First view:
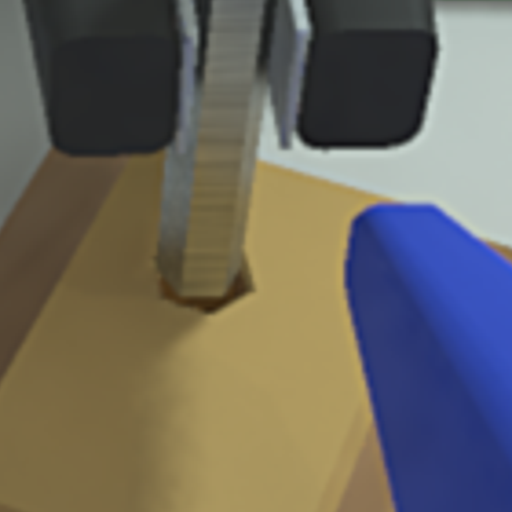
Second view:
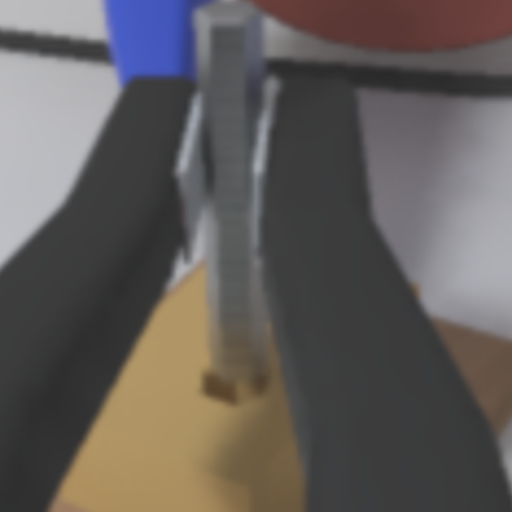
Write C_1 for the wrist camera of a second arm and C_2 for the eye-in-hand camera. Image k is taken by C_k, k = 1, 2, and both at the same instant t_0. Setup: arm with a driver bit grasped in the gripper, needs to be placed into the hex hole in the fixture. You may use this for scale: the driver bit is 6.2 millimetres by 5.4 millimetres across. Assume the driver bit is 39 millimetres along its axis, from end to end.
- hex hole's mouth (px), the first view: (202,274)
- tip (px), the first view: (197,270)
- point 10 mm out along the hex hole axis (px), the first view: (213,177)
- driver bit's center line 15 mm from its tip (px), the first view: (215,126)
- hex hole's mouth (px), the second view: (234,381)
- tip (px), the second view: (239,369)
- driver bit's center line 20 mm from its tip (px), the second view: (234,197)
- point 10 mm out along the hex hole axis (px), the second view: (231,301)
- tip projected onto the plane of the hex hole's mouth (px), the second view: (240,377)
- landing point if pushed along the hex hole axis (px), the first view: (196,280)
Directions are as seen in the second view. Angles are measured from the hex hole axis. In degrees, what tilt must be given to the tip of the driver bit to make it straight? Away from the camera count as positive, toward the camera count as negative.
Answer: +2°
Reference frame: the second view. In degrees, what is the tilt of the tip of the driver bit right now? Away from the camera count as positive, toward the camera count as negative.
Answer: -2°
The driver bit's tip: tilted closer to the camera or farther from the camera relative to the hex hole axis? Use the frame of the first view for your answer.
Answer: farther
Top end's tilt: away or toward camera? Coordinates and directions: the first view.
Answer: toward
